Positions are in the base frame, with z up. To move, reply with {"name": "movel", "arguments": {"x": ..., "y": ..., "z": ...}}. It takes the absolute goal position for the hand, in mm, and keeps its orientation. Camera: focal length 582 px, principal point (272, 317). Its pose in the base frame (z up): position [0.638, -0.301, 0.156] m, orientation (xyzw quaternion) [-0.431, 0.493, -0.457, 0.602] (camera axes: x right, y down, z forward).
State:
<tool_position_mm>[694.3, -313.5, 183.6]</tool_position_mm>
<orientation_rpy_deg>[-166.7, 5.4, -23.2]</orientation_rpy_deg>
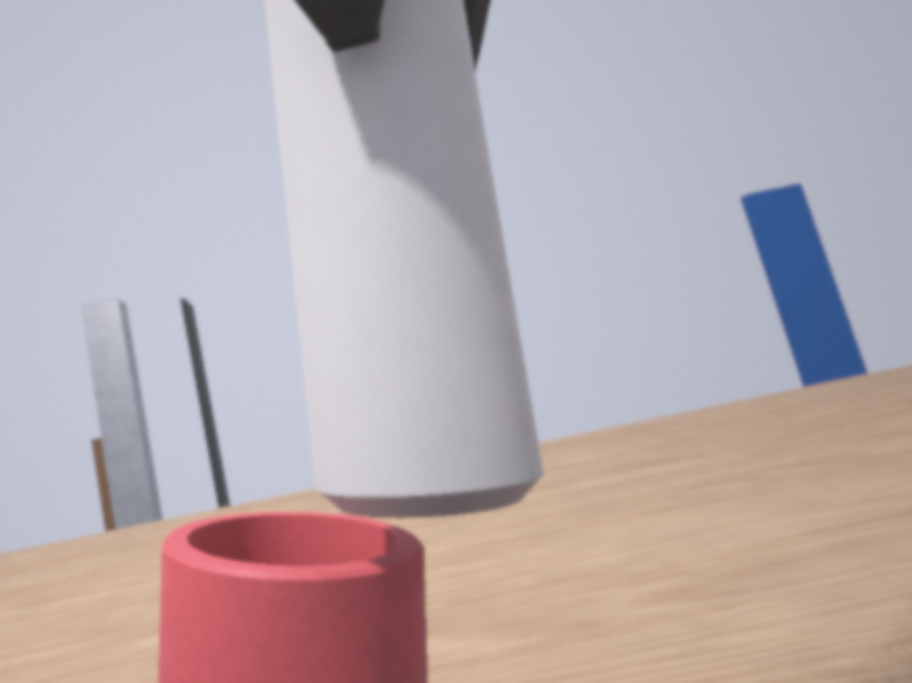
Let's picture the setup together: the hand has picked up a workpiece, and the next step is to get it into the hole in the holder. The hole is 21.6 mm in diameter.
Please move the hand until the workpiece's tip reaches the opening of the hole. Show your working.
Now at [694.3, -313.5, 183.6]
Move by [6.3, 13.5, -2.1]
x: 694.3 + 6.3 = 700.6
y: -313.5 + 13.5 = -300.0
z: 183.6 - 2.1 = 181.5
So: {"name": "movel", "arguments": {"x": 700.6, "y": -300.0, "z": 181.5}}
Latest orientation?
[-166.7, 5.4, -23.2]
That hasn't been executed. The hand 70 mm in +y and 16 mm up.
{"name": "movel", "arguments": {"x": 694.3, "y": -243.5, "z": 199.6}}
